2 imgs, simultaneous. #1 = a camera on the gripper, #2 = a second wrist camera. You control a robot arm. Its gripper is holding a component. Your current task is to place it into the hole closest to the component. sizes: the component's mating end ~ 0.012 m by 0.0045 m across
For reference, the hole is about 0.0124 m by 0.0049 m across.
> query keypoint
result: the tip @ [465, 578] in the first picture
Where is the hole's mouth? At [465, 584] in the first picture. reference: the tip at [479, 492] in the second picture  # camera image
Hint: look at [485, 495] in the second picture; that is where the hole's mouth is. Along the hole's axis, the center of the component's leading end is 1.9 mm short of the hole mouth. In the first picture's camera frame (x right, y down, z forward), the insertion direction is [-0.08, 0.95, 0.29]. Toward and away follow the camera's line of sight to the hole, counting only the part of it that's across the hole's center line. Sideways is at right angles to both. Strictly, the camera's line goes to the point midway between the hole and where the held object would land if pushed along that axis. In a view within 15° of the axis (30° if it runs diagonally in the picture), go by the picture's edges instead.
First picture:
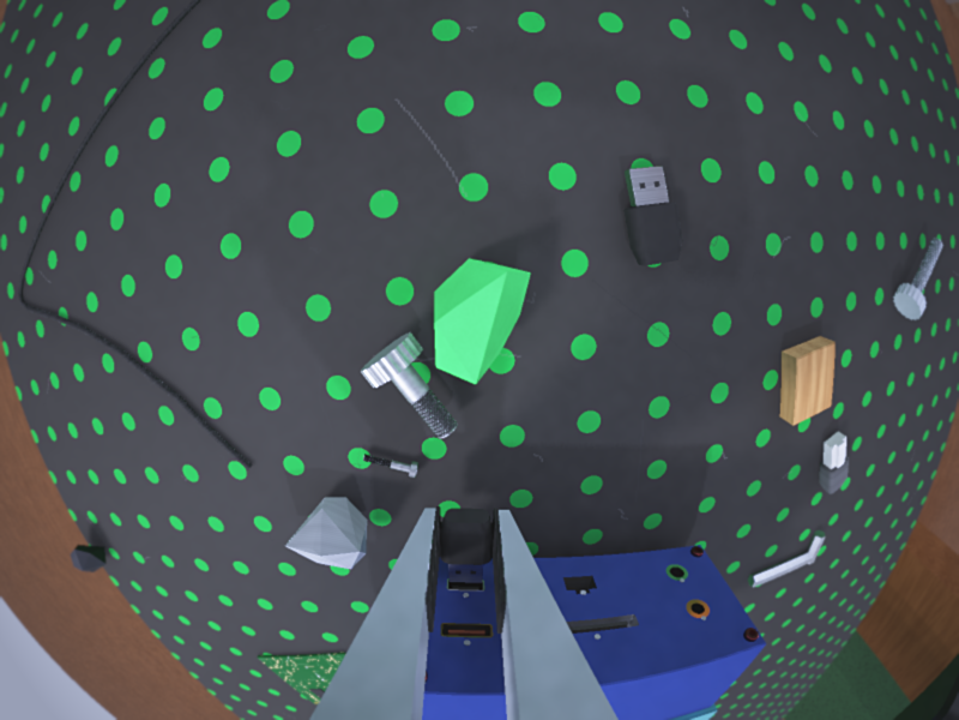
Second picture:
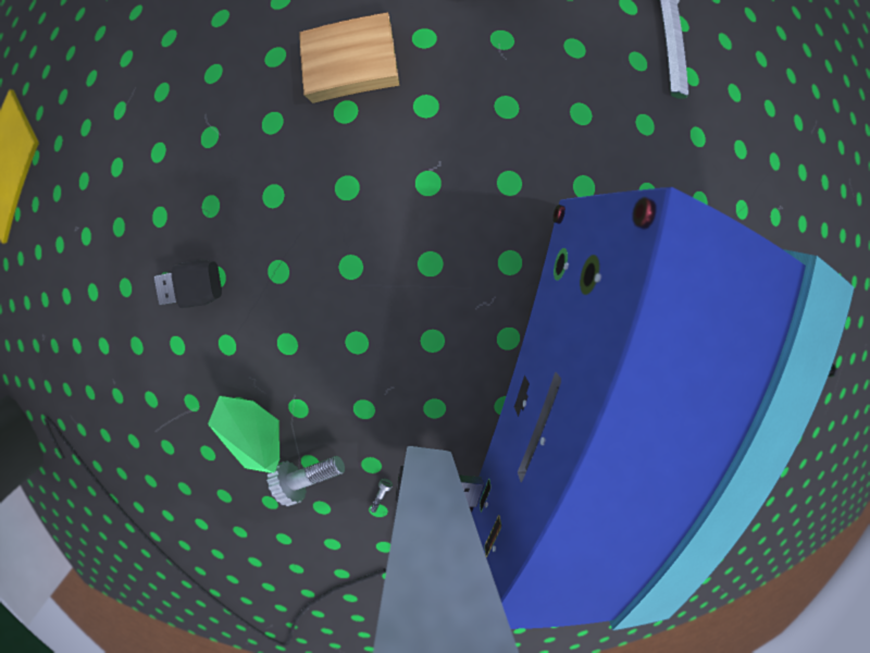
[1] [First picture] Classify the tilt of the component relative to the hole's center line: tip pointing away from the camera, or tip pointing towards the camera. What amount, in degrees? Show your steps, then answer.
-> Tip at [465, 578]
30 mm back along its center line: [467, 516]
If it were straight, that would be at [471, 516]
The difference has a component of 0.9 px towards the camera
At about 1.92 px/mm, that's 0.9 / 1.92 = 0.5 mm
Its tail end leans asin(0.5 / 30) = 1° that way, so its tip points away from the camera
Answer: Away, 1 deg
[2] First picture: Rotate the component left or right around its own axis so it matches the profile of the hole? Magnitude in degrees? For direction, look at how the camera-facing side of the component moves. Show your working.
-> Across its tip, its midline runs from [448, 577] to [482, 578]
Matched to the hole, that would run from [448, 578] to [482, 578]
So it's rolled about 1° left
Answer: Right, 1 deg
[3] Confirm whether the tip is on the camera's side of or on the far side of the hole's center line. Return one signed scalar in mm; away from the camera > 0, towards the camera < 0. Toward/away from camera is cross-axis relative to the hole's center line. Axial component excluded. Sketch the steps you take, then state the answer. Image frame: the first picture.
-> The first picture: tip at [465, 578], hole at [465, 584]
The second picture: tip at [479, 492], hole at [485, 495]
Let g be the gap along the axis, d the offset away from the first picture's camera, and s the offset to the right in the first picture
s ≈ -0.3 mm
In the first picture it looks 2.5 mm out along the axis: 0.66 g + 0.75 d = 2.5
In the second picture it looks 2.2 mm out along the axis: 0.96 g + 0.19 d - 0.2 s = 2.2
Solving: g = 1.9 mm, d = 1.7 mm
Answer: 1.7
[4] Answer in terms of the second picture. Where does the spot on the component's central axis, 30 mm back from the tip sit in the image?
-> [399, 483]
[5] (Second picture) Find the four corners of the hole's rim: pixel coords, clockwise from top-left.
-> [489, 479], [490, 487], [481, 511], [479, 502]
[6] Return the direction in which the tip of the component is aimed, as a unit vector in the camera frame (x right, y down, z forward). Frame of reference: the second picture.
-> [0.99, 0.15, 0.07]
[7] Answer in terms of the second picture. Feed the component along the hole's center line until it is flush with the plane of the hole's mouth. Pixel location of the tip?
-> [484, 492]
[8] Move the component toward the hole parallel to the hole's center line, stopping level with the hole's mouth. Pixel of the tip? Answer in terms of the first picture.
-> [465, 581]
